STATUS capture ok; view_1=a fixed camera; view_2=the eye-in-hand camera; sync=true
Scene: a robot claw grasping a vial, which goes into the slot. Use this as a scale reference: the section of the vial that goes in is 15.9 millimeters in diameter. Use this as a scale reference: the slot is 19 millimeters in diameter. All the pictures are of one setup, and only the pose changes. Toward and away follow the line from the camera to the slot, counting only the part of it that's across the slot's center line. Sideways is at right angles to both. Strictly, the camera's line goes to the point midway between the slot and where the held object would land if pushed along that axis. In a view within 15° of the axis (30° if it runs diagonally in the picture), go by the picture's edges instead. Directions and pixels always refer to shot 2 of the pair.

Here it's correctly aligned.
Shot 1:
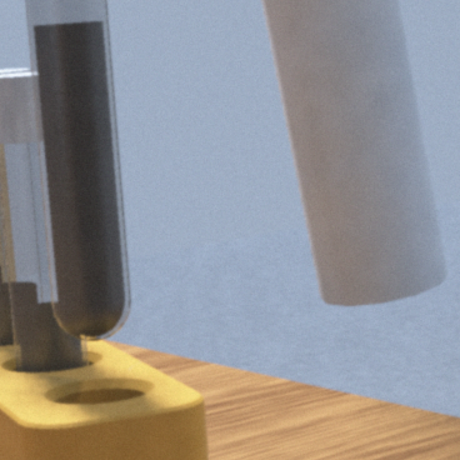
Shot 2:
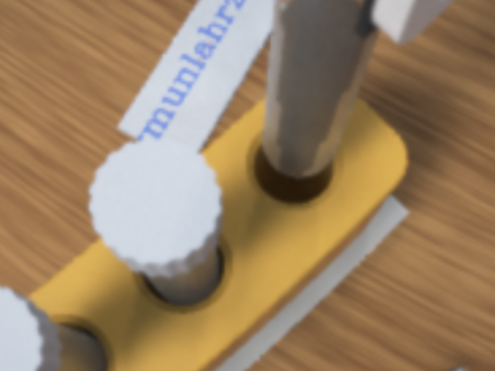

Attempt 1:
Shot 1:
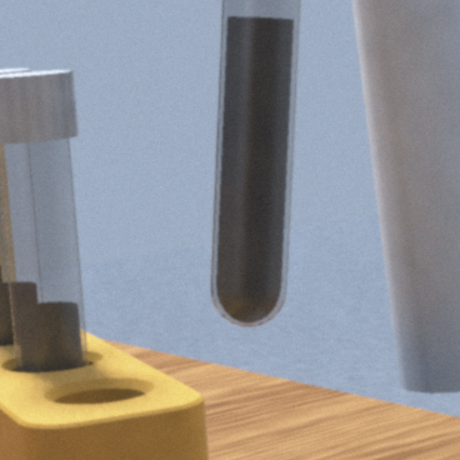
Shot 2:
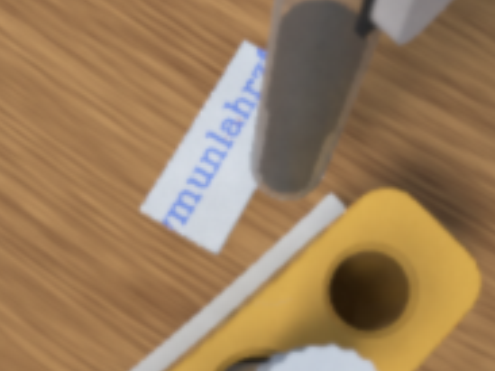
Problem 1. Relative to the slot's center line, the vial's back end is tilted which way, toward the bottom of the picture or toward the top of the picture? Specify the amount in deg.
Up, 5.1°

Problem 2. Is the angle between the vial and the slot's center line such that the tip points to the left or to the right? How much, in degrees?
Right, 4.4°

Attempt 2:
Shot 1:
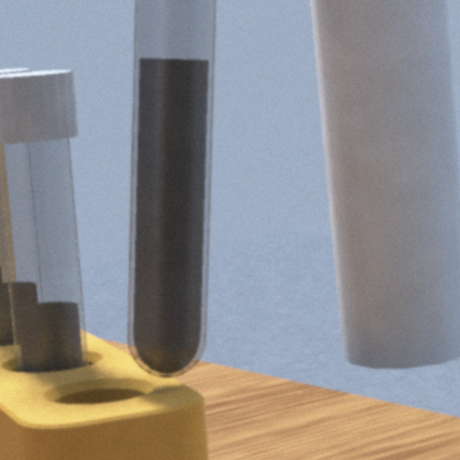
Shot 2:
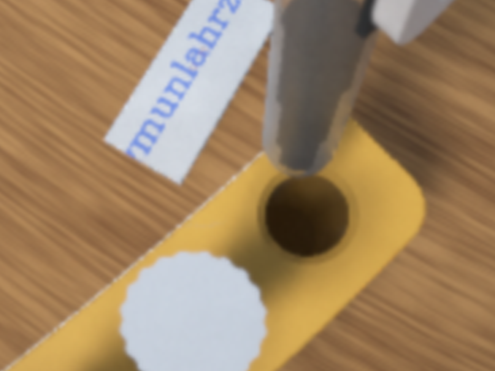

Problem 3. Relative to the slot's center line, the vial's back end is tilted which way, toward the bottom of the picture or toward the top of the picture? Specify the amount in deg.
Up, 4.7°

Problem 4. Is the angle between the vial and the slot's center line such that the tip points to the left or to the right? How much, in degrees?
Right, 3.7°

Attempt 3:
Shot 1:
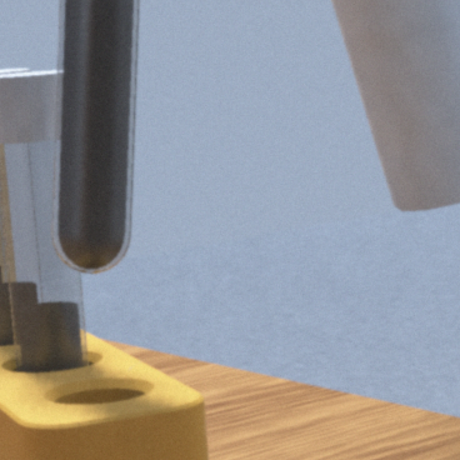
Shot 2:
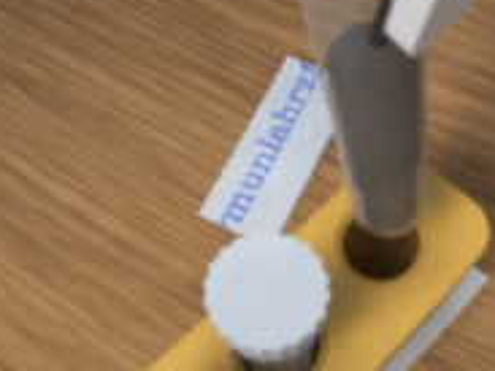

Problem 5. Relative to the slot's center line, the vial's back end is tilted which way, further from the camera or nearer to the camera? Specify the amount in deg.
Further, 0.9°

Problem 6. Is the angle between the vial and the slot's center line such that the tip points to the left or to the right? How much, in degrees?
Right, 8.2°

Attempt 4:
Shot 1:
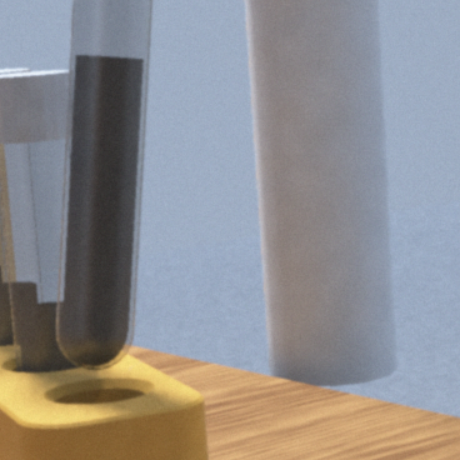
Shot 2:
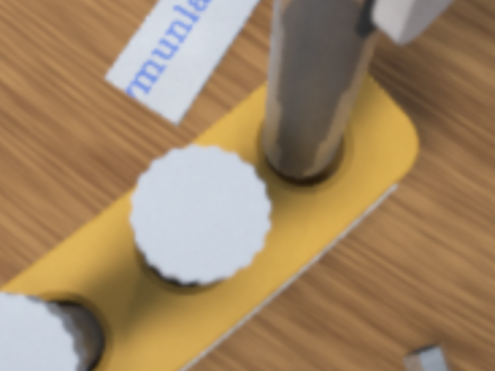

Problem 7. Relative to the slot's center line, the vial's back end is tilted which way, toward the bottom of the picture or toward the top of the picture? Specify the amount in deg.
Up, 6.1°

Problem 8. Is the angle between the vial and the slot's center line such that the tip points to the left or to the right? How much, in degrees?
Right, 5.4°
